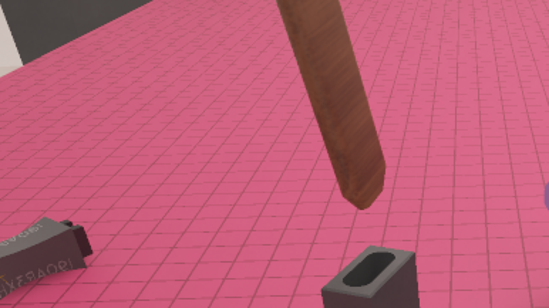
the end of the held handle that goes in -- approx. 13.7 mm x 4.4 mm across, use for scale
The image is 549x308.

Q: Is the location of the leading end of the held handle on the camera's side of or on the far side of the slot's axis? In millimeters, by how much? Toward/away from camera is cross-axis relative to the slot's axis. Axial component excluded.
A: 1.0 mm to the far side
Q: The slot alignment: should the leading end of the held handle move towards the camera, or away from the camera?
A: Towards
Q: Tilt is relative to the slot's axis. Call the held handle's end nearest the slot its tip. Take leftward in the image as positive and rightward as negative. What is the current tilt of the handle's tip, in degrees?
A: -9.6°
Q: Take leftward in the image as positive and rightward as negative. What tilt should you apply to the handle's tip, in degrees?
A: 9.6°
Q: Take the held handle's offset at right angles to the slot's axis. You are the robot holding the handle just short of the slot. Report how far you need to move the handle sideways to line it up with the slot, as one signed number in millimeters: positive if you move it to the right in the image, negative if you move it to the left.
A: -1.9 mm
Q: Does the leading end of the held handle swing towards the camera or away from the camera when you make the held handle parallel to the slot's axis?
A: Towards
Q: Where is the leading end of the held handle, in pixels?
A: (370, 198)
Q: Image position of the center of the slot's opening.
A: (369, 268)
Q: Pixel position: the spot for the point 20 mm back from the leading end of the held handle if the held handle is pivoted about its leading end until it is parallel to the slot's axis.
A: (357, 89)
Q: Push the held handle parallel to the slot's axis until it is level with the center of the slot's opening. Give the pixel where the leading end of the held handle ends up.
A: (378, 265)
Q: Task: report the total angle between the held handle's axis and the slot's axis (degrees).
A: 10.9
